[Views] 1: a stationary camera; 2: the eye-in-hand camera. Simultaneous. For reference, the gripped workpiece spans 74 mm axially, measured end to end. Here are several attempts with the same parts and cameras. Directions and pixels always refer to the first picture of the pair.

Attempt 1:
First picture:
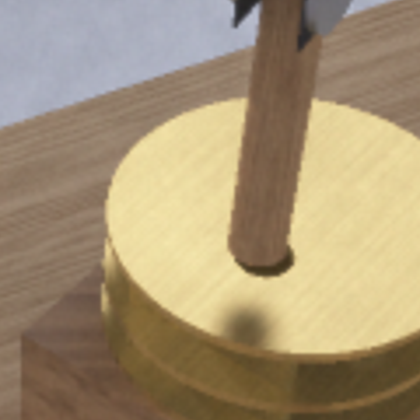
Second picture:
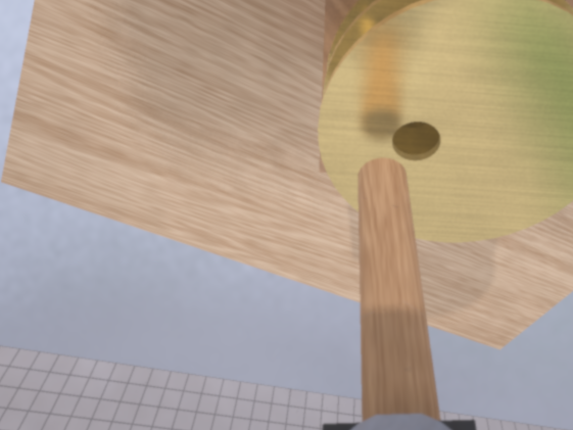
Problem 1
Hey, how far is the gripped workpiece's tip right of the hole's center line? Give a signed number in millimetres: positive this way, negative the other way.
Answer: -2
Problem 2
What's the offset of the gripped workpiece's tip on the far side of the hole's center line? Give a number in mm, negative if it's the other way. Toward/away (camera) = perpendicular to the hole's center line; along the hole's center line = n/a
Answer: -10
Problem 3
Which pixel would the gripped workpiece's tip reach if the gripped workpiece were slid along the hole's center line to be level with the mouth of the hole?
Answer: (251,286)

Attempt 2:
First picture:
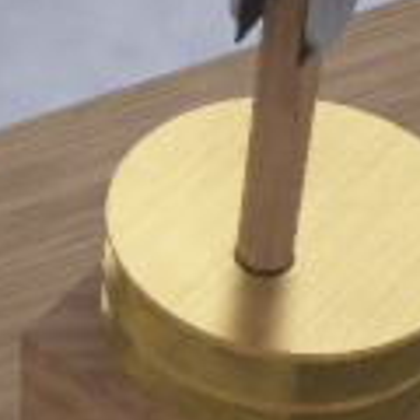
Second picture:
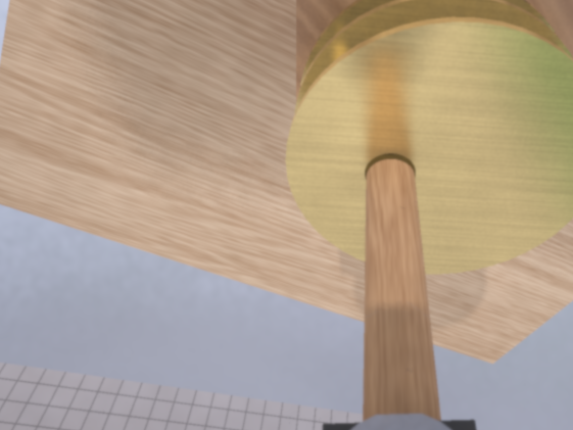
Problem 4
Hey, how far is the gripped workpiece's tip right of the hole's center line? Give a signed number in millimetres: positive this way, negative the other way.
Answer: 0
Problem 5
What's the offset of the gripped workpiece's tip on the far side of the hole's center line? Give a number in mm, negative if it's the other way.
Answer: 0
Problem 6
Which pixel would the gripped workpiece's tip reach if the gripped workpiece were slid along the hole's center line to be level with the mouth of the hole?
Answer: (264,255)

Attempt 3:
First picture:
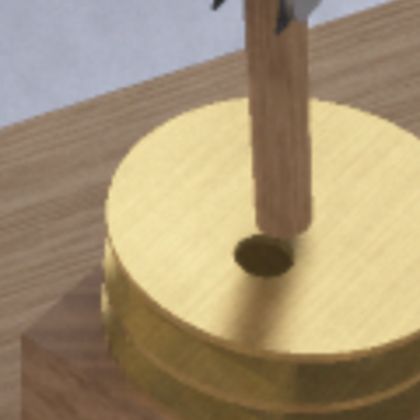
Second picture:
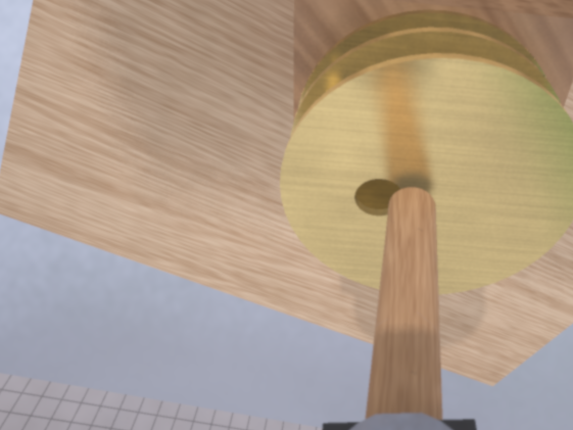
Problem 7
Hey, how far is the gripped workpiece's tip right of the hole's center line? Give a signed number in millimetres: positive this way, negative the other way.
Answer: 3
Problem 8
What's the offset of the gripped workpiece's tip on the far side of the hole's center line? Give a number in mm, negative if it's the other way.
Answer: 8
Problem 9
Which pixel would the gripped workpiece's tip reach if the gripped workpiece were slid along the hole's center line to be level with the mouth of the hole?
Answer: (282,231)

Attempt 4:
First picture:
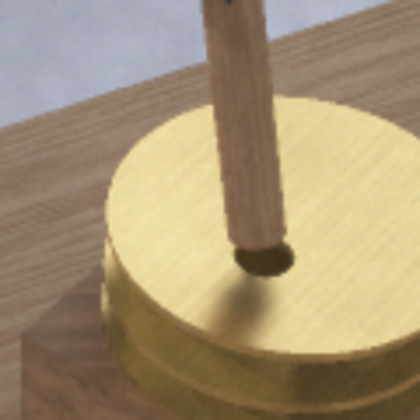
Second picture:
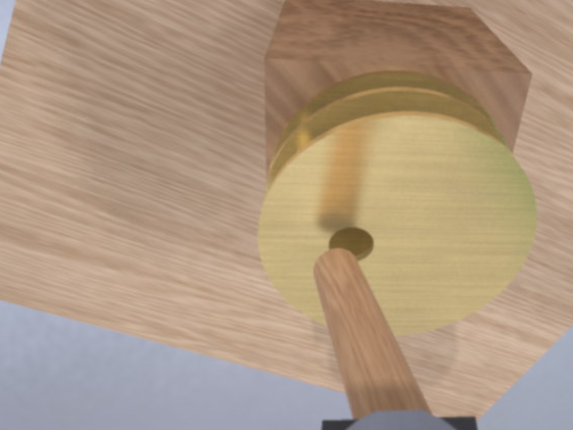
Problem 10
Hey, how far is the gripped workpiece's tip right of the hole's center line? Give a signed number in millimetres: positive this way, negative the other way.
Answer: -2
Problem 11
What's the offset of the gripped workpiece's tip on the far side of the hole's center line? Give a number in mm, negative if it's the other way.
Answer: -4
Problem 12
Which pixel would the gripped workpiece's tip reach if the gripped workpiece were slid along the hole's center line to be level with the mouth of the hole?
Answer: (253,268)
